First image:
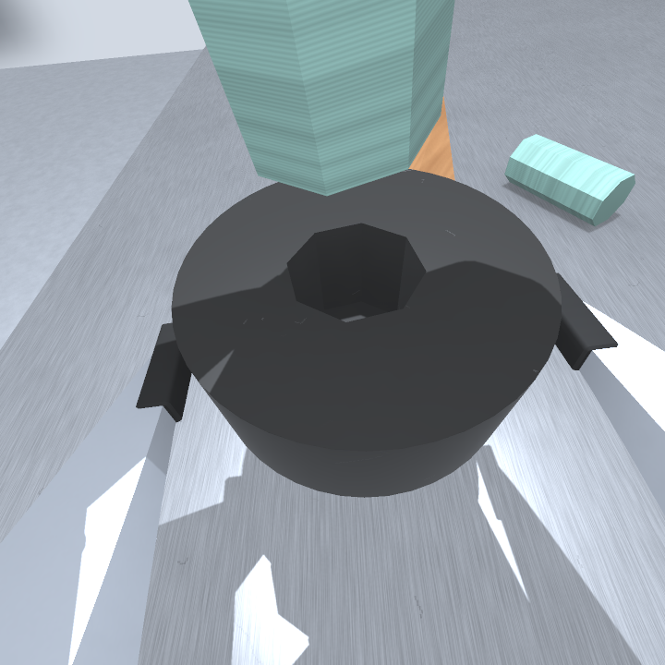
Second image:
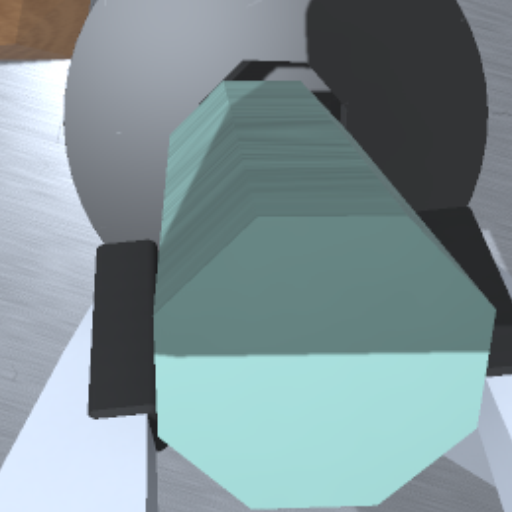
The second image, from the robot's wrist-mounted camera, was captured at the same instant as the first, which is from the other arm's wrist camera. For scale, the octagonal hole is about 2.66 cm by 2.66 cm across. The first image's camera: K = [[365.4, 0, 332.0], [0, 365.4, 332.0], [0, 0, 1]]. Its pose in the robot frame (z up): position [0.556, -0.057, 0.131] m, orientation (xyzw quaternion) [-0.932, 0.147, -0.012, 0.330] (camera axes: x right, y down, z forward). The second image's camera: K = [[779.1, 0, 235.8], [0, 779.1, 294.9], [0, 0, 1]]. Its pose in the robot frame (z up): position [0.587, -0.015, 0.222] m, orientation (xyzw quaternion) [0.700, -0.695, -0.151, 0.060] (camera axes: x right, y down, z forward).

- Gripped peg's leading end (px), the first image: (338, 122)
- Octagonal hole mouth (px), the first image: (354, 267)
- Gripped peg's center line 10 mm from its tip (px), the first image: (326, 42)
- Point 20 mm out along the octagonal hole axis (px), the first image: (353, 175)
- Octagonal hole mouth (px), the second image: (271, 137)
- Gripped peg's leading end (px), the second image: (259, 171)
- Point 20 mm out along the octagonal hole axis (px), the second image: (264, 150)
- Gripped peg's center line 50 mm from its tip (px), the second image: (307, 324)
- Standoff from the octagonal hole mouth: 28.4 mm
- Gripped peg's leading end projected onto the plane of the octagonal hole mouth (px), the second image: (269, 149)
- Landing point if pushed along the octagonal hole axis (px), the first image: (344, 268)
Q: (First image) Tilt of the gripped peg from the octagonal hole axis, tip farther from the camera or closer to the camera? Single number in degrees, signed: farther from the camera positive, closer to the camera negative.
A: 10
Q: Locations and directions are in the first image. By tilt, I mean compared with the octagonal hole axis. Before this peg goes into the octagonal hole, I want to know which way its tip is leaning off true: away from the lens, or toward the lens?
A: Away from the lens
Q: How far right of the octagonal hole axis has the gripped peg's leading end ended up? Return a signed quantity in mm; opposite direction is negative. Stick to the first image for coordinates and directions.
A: -2.0
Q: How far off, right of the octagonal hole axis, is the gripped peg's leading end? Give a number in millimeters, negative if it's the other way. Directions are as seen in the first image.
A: -2.0
